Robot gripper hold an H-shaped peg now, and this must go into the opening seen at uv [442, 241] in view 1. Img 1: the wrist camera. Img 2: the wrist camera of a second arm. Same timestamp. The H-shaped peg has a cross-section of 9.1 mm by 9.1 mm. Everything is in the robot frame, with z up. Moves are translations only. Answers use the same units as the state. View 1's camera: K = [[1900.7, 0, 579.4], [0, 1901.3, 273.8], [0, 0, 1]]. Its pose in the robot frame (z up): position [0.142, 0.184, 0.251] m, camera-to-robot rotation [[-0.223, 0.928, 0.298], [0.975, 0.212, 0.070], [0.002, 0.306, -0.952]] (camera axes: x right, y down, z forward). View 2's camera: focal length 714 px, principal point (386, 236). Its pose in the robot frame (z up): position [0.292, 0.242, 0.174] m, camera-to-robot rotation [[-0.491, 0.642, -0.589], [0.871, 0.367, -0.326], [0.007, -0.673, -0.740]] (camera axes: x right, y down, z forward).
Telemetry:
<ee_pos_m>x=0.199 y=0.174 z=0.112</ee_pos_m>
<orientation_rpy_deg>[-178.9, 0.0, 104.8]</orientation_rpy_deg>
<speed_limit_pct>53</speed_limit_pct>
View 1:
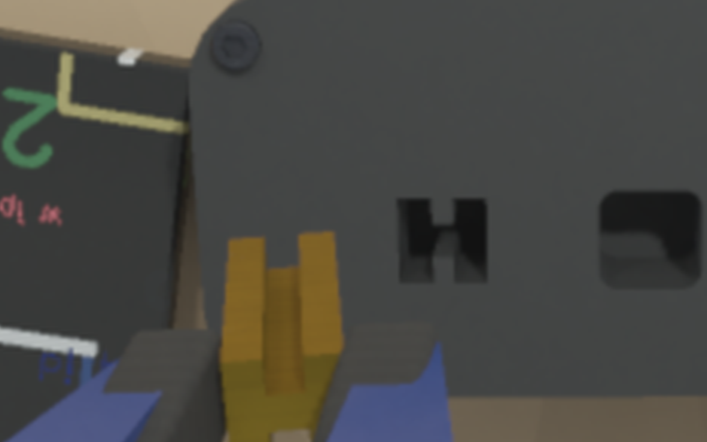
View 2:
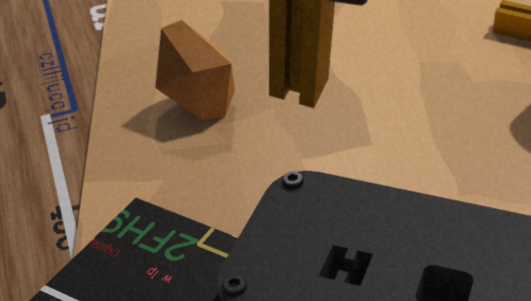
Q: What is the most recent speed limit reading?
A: 53%
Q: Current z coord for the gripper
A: 0.112 m
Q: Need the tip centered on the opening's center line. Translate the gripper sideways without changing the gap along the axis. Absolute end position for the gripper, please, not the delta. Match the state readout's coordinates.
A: x=0.205 y=0.187 z=0.112
